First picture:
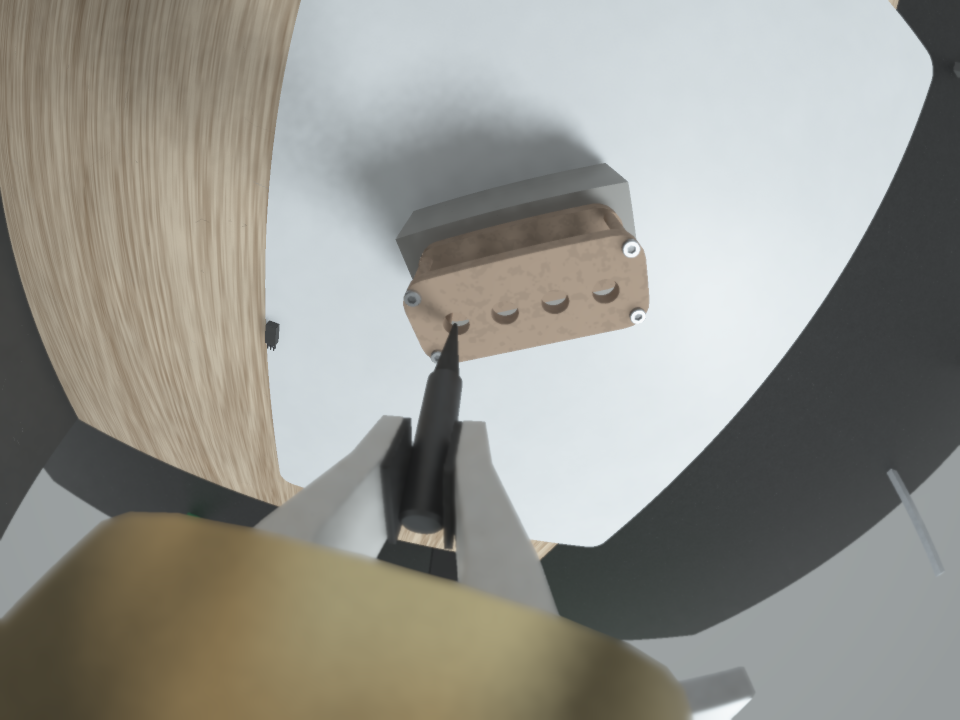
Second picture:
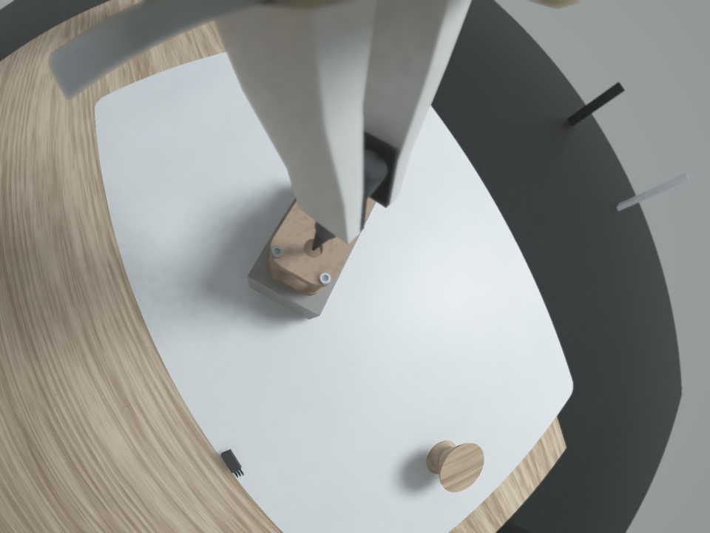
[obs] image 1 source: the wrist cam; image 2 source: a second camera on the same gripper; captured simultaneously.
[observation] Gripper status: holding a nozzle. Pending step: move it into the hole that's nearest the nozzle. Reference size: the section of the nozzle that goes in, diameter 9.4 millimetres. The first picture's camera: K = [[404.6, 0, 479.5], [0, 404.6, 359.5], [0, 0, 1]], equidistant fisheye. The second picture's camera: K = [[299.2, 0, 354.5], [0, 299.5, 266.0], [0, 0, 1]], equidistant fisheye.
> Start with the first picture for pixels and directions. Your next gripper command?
It's lined up and straight, so guide it straight in.

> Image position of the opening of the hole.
[456, 324]

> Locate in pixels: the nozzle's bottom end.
[455, 325]

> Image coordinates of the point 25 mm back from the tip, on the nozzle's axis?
[447, 366]

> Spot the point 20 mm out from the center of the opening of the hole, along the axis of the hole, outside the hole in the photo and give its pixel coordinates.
[450, 355]

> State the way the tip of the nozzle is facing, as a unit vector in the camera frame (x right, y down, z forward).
[0.05, -0.62, 0.78]

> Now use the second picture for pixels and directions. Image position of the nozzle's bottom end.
[313, 249]

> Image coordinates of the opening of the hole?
[313, 248]

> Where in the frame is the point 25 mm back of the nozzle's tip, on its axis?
[323, 233]

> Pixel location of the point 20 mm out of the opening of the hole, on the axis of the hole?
[321, 235]

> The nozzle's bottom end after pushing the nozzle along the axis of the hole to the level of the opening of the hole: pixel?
[313, 249]

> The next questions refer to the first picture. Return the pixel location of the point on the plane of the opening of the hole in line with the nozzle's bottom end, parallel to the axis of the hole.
[455, 324]
